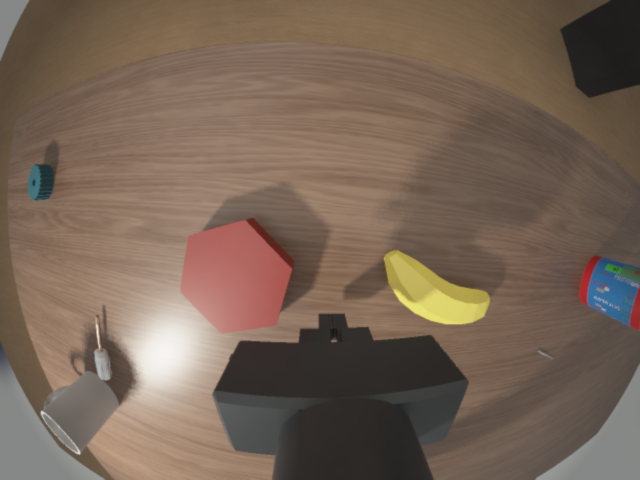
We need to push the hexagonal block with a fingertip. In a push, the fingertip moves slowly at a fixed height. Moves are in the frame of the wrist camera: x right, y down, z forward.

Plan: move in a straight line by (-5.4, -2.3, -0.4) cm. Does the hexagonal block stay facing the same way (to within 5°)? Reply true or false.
true

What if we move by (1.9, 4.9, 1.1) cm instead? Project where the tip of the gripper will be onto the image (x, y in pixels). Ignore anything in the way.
(353, 368)

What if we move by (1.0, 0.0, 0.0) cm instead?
(344, 319)
